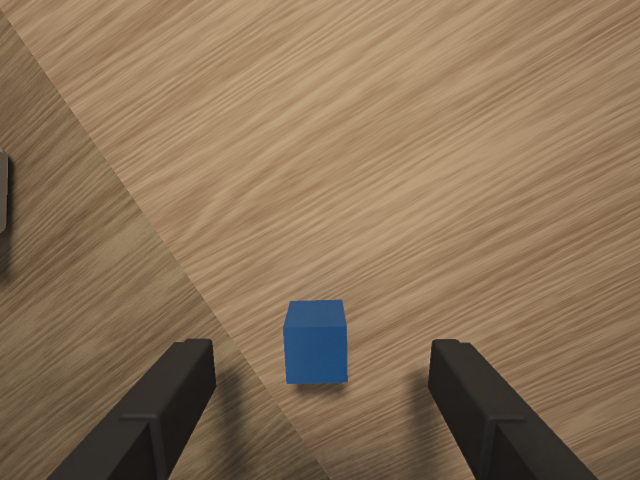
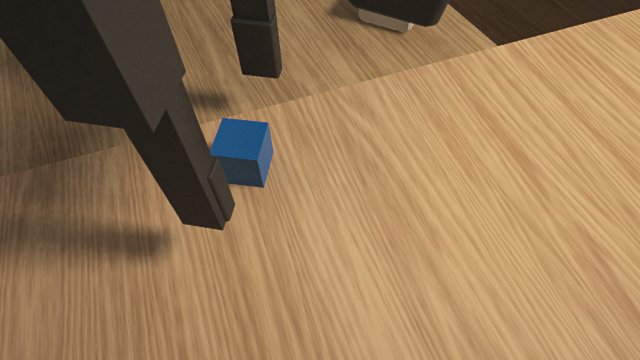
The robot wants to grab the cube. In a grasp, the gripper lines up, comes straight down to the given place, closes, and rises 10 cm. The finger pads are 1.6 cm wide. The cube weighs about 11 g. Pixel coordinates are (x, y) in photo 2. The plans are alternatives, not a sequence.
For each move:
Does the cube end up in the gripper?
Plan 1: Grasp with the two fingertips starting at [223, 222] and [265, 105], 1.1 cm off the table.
Yes.
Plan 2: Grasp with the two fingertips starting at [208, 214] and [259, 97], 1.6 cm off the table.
Yes.
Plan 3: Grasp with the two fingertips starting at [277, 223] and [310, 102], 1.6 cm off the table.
No.
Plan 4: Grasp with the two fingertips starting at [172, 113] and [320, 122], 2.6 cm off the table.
No.
